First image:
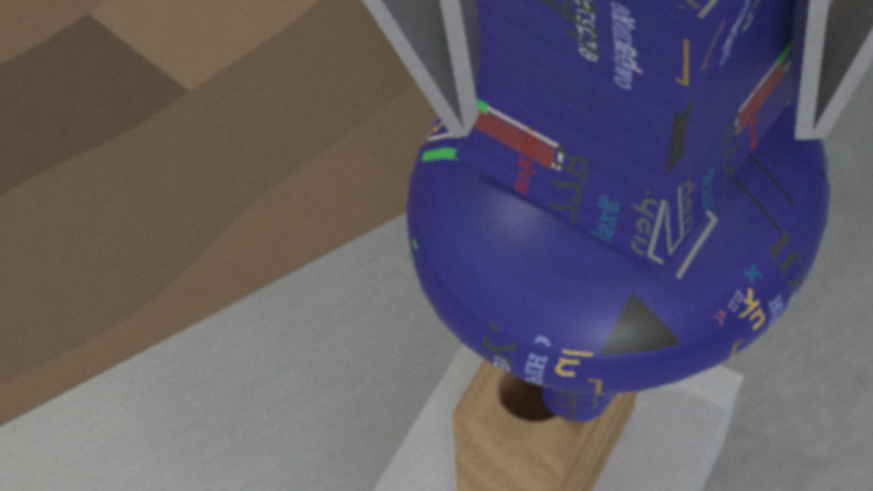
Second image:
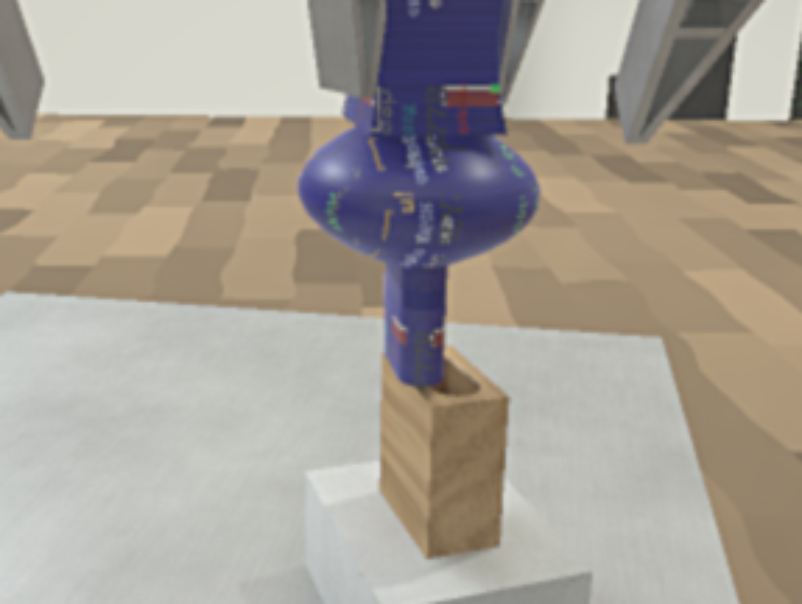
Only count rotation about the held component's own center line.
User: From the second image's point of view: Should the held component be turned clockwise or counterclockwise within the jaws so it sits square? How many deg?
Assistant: counterclockwise, 30°

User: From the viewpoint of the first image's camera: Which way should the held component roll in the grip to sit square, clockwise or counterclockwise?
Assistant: counterclockwise

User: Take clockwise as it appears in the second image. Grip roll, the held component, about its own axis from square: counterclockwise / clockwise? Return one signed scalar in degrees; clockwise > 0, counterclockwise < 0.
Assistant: +30

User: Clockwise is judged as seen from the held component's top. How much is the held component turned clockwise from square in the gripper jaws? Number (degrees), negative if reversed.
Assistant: +30
